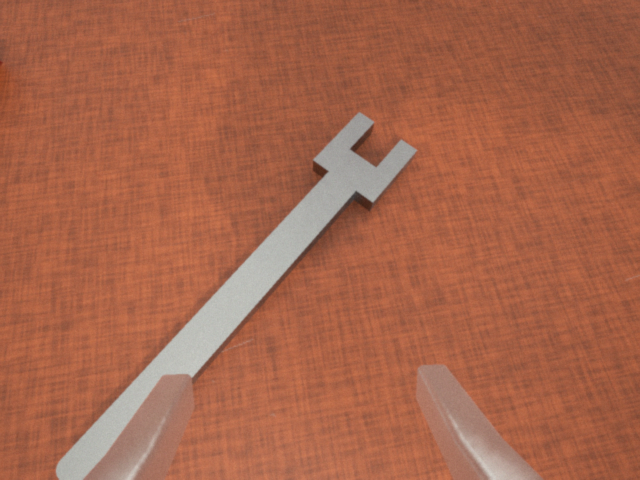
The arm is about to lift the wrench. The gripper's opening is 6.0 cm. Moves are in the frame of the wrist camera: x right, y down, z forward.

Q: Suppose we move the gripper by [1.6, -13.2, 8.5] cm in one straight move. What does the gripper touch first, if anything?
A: Nothing

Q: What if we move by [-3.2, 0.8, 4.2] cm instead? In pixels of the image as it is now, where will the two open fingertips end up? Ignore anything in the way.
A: [145, 367] and [305, 362]

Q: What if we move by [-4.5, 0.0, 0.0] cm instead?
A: [21, 392] and [249, 383]

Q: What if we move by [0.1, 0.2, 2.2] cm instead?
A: [219, 371] and [402, 365]
